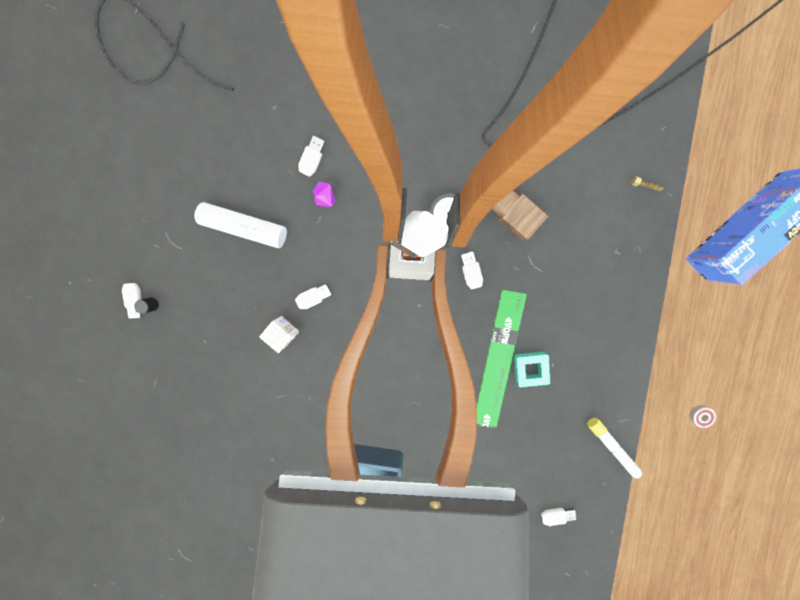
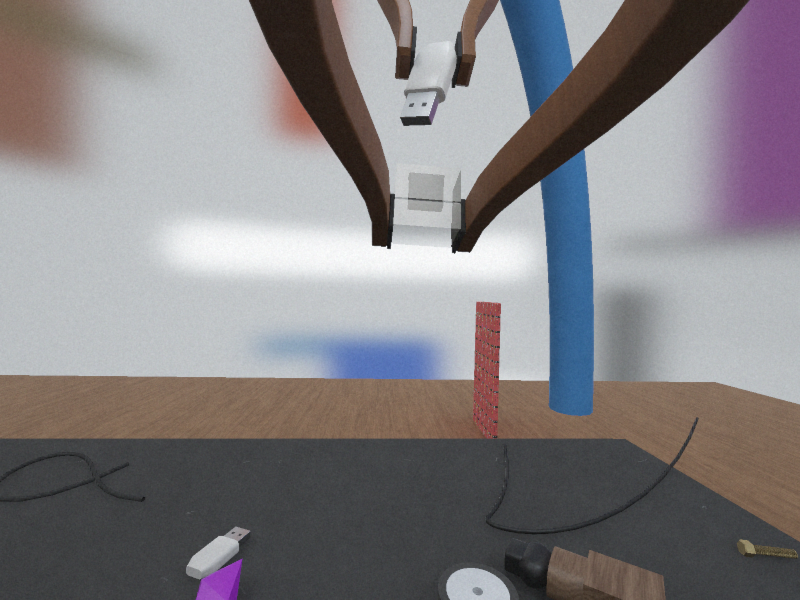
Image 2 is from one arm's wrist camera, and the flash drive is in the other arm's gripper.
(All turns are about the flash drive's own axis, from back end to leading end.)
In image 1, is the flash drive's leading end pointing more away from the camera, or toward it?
Away
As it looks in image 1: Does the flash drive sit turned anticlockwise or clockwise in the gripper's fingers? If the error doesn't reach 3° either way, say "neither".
Clockwise
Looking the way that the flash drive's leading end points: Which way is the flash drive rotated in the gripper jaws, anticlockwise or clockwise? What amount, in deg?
Clockwise, 24°
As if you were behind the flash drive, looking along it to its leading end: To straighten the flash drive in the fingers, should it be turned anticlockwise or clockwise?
Anticlockwise
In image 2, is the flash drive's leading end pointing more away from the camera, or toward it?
Toward
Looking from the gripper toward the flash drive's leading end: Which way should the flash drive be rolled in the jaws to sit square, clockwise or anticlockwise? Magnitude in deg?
Anticlockwise, 24°
